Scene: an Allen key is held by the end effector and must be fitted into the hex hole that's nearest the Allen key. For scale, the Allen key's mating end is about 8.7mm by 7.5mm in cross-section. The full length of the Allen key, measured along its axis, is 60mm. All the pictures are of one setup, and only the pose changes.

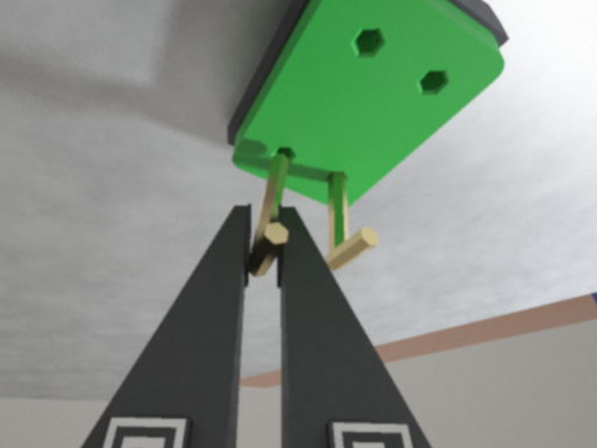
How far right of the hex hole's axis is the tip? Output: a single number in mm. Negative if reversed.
-2
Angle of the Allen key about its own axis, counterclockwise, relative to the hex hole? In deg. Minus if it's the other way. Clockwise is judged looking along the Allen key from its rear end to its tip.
10
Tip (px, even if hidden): (279, 159)
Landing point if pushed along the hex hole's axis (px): (280, 153)

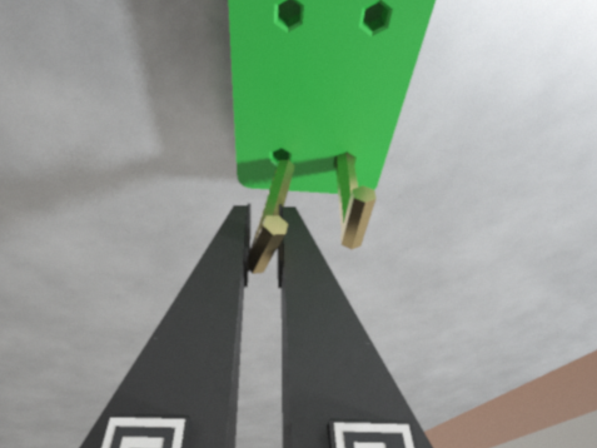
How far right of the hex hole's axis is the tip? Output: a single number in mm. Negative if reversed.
3
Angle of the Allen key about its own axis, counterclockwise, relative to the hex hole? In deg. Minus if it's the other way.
-17
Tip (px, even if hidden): (285, 166)
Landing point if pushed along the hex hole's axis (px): (286, 162)

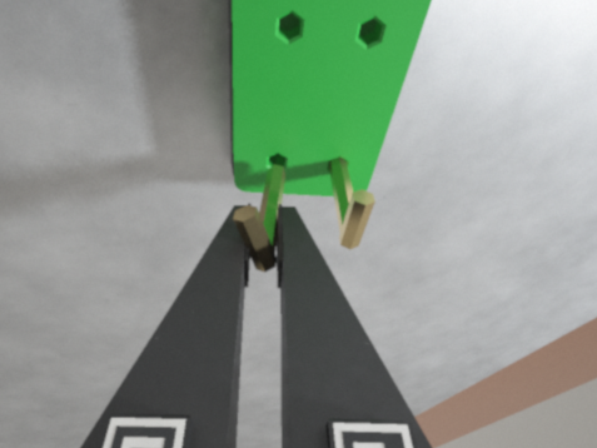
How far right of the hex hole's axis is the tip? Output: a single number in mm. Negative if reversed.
0
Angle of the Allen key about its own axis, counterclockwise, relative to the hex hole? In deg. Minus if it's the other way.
21
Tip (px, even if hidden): (276, 171)
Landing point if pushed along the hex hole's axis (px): (276, 162)

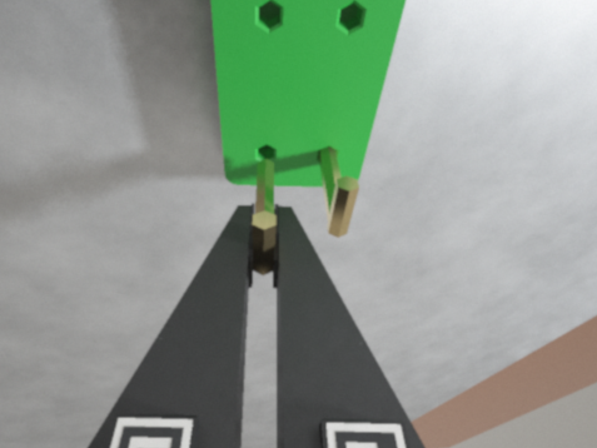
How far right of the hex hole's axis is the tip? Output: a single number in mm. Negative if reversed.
0
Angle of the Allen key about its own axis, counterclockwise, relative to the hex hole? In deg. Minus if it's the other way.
0
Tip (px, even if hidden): (265, 165)
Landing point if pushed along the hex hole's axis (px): (265, 154)

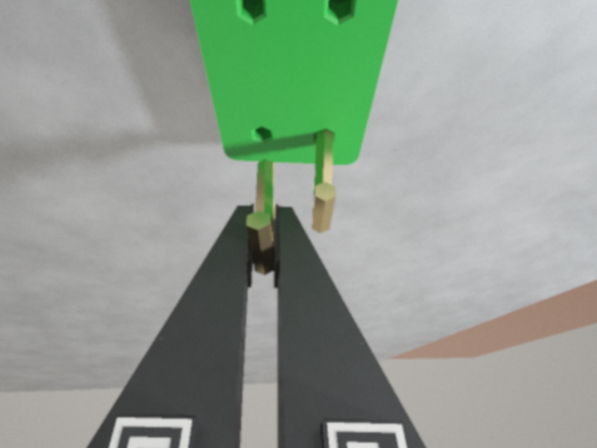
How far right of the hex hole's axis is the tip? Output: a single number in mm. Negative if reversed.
4
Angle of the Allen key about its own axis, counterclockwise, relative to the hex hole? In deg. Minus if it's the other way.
2
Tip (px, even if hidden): (265, 165)
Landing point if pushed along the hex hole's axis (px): (269, 139)

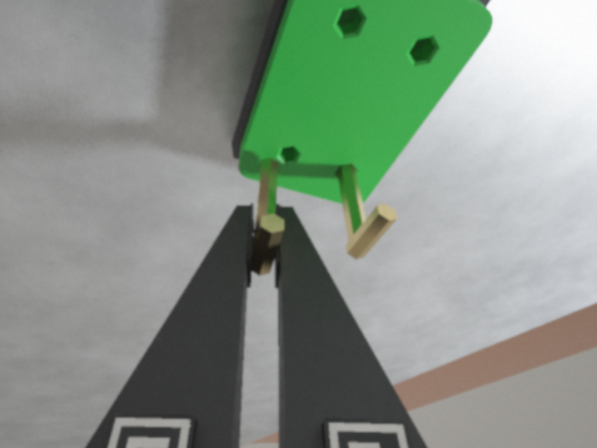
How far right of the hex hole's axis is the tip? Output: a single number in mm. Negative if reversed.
-9
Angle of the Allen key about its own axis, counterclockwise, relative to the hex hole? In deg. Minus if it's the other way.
8
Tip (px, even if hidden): (269, 164)
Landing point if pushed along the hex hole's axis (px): (269, 159)
